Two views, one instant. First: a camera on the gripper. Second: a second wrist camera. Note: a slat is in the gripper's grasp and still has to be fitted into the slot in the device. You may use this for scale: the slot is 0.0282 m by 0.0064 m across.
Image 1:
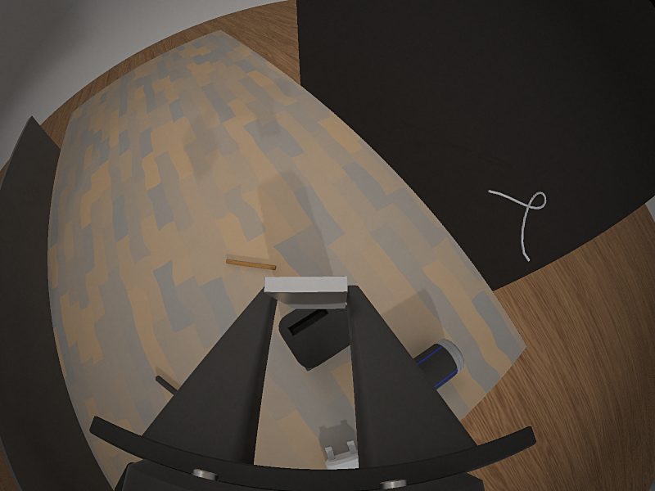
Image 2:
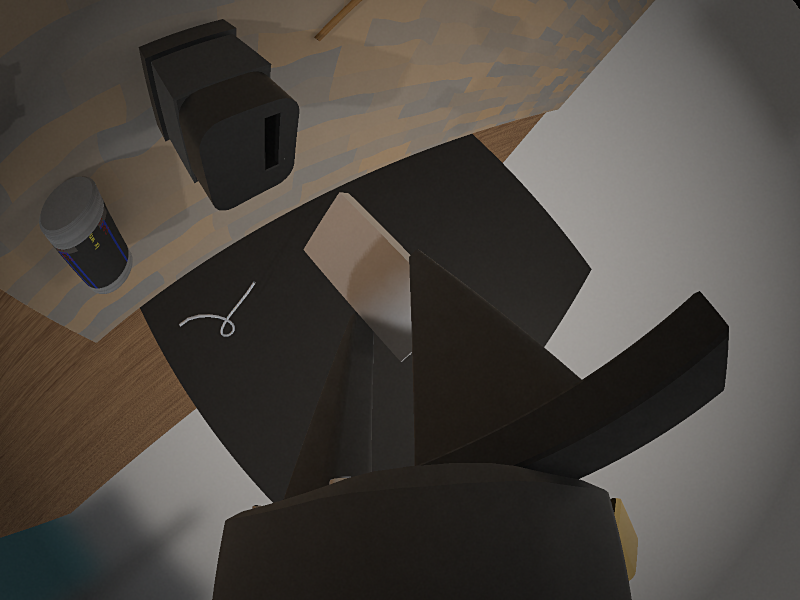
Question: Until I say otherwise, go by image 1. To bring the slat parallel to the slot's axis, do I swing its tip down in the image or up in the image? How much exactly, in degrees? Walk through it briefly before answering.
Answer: Tip at (319, 303)
50 mm back along its center line: (307, 287)
If it were straight, that would be at (319, 278)
The difference has a component of 9.4 px down in the image
At about 2.81 px/mm, that's 9.4 / 2.81 = 3.3 mm
Its tail end leans asin(3.3 / 50) = 4° that way, so its tip points up in the image
So: Down, 4°

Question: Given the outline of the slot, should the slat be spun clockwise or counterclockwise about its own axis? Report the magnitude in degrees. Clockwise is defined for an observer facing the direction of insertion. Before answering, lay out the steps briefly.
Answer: Across its tip, its midline runs from (294, 304) to (344, 303)
Matched to the slot, that would run from (298, 317) to (340, 289)
So it's rolled about 33° clockwise
So: Counterclockwise, 33°

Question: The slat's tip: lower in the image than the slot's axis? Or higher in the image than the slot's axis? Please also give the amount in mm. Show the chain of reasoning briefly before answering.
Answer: Tip at (319, 303), slot at (308, 320)
Gap along the axis ≈ 38.8 mm
Pushed straight in, it lands at (319, 314)
Its miss has a component of 6.4 px up in the image
Scale that way ≈ 1.45 px/mm
Offset = 6.4 / 1.45 = 4.4 mm
So: Higher, 4.4 mm

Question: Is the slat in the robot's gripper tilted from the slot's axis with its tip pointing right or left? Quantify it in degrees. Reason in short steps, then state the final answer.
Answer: Tip at (319, 303)
50 mm back along its center line: (307, 287)
If it were straight, that would be at (319, 278)
The difference has a component of 12.0 px left
At about 2.92 px/mm, that's 12.0 / 2.92 = 4.1 mm
Its tail end leans asin(4.1 / 50) = 5° that way, so its tip points right
So: Right, 5°
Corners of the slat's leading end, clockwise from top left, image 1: (294, 299), (344, 298), (345, 308), (294, 308)
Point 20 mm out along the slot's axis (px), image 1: (307, 316)
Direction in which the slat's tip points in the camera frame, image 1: [0.07, 0.32, 0.95]
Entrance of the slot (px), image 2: (272, 143)
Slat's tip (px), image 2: (324, 221)
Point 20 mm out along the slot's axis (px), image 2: (299, 173)
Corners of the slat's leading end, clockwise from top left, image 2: (339, 192), (348, 192), (312, 248), (303, 249)
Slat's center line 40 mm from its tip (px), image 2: (397, 301)
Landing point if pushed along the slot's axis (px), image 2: (271, 159)
